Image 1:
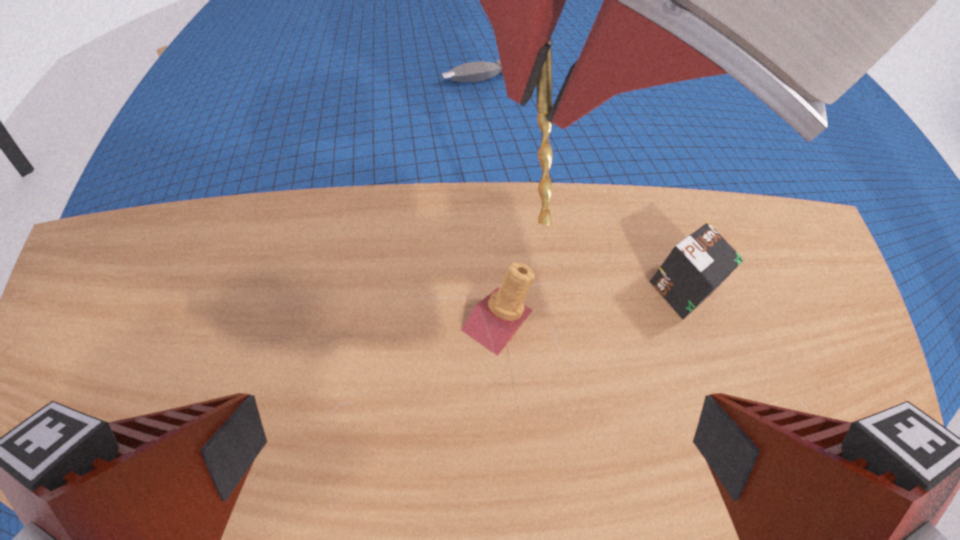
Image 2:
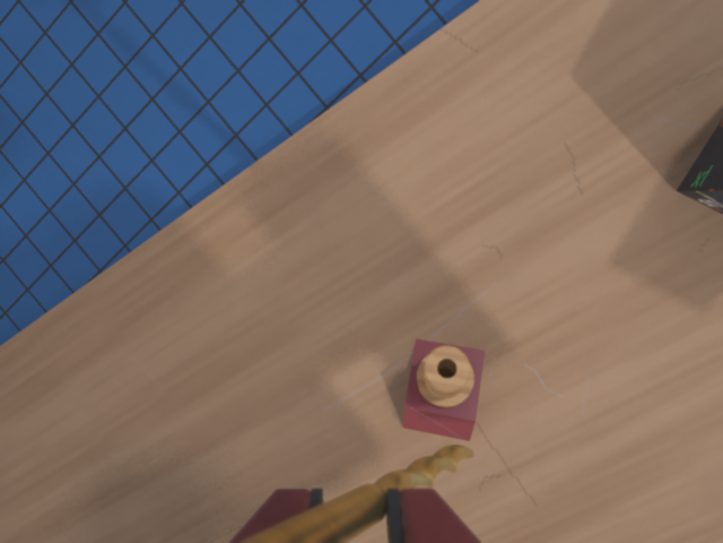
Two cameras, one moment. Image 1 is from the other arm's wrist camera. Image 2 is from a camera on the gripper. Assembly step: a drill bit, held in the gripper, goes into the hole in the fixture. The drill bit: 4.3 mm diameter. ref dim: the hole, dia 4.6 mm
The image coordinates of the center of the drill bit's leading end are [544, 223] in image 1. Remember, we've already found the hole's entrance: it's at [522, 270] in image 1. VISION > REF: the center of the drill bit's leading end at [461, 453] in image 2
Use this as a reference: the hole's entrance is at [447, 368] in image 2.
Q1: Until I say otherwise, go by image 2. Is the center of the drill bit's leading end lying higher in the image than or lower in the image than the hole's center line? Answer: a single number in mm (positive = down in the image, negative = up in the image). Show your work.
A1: Leading end at [461, 453], hole at [447, 368]
Gap along the axis ≈ 30.5 mm
Pushed straight in, it lands at [454, 452]
Its miss has a component of 83.7 px down in the image
Scale that way ≈ 4.53 px/mm
Offset = 83.7 / 4.53 = 18.5 mm
Answer: 18.5
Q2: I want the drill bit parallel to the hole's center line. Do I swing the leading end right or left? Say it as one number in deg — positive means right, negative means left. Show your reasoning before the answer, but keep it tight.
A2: Leading end at [461, 453]
30 mm back along its center line: [390, 492]
If it were straight, that would be at [475, 455]
The difference has a component of 85.8 px left
At about 8.39 px/mm, that's 85.8 / 8.39 = 10.2 mm
Its back end leans asin(10.2 / 30) = 20° that way, so its leading end points right
Answer: -20
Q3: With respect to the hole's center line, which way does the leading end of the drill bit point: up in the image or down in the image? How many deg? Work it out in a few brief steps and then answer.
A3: Leading end at [461, 453]
30 mm back along its center line: [390, 492]
If it were straight, that would be at [475, 455]
The difference has a component of 38.4 px down in the image
At about 8.84 px/mm, that's 38.4 / 8.84 = 4.3 mm
Its back end leans asin(4.3 / 30) = 8° that way, so its leading end points up in the image
Answer: 8 deg up
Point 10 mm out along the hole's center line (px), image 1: [532, 250]
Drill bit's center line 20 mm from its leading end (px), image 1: [545, 163]
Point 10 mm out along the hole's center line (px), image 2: [448, 362]
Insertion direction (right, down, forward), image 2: [0.12, 0.29, 0.95]
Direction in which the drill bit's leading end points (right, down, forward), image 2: [0.45, 0.12, 0.89]
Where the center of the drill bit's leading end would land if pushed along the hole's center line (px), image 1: [511, 295]
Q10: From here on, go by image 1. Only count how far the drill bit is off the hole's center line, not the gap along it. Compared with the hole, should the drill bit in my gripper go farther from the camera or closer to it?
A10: It should go farther from the camera.
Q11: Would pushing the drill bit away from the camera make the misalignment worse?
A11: No
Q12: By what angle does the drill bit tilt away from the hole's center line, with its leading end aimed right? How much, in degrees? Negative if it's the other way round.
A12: 20
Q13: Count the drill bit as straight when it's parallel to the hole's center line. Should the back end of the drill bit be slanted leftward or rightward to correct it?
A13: It should be slanted rightward.
